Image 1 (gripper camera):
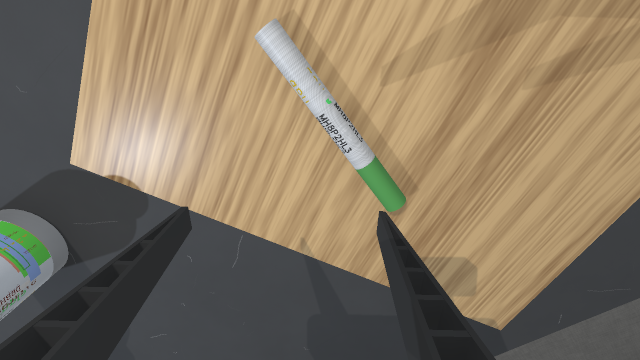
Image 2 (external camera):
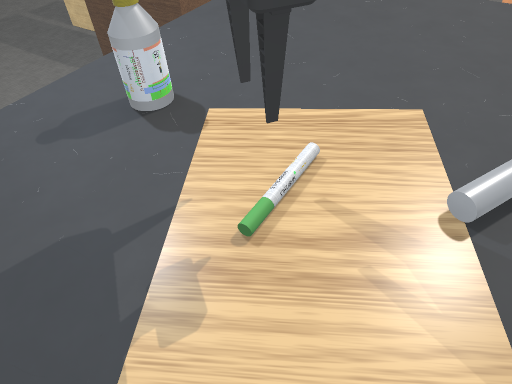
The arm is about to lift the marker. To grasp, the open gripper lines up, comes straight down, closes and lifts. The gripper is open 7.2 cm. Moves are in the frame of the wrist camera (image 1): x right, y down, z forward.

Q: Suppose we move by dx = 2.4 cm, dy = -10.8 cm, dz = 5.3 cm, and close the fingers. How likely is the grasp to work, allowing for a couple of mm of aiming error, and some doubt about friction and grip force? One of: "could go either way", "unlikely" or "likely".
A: unlikely

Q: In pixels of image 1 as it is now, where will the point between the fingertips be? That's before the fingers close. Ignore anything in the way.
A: [338, 14]

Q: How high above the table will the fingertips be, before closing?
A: 0.5 cm

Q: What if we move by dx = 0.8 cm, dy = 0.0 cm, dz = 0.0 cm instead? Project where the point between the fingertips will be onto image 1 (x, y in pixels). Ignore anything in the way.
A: [304, 220]

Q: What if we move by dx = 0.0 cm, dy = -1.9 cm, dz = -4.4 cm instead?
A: [261, 163]

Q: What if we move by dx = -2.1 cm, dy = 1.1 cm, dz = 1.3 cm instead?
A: [239, 241]

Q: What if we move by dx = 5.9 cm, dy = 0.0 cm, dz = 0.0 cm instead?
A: [436, 220]
